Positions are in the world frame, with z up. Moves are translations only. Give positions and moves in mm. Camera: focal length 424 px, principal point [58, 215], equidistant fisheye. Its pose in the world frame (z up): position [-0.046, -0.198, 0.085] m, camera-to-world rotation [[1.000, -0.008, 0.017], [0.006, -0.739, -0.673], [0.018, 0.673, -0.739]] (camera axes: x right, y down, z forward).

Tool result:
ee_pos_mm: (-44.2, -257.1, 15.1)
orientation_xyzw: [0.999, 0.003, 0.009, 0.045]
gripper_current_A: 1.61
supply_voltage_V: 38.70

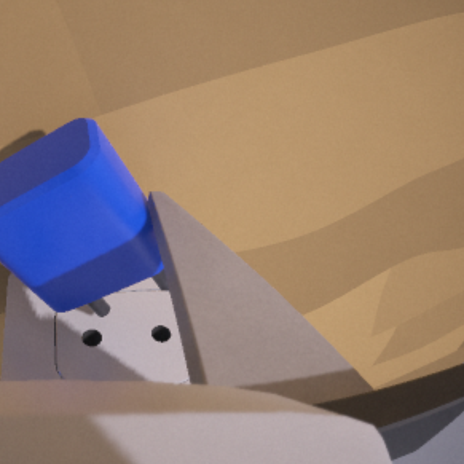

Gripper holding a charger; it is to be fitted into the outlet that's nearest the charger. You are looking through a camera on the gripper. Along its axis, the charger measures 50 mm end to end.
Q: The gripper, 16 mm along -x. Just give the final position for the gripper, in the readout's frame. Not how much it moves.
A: (-60.2, -257.1, 15.1)
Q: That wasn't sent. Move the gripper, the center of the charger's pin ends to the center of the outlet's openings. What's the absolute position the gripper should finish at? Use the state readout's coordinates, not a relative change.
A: (-46.4, -264.5, 22.2)
